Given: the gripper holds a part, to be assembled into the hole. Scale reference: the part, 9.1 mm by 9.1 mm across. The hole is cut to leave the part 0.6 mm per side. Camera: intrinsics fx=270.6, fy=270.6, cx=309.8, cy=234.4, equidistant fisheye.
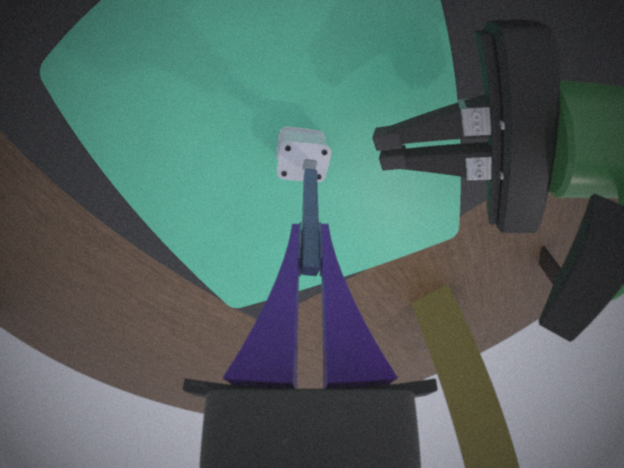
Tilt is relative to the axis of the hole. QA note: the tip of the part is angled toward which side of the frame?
Right
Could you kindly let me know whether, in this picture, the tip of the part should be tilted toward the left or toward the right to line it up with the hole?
The tip should be tilted toward the left.
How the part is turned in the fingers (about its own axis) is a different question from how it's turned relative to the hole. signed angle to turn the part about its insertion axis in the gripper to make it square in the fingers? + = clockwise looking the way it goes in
-10.4°
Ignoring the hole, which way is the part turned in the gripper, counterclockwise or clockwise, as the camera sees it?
It's turned clockwise in the gripper.
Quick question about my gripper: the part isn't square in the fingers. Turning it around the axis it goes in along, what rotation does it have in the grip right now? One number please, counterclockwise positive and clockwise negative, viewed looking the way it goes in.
-10.4°
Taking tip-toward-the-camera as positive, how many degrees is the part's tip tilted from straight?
4.1 degrees
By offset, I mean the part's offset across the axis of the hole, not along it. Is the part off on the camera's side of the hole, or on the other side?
the other side
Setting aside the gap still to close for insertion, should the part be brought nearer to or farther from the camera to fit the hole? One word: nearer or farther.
nearer
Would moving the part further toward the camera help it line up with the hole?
Yes
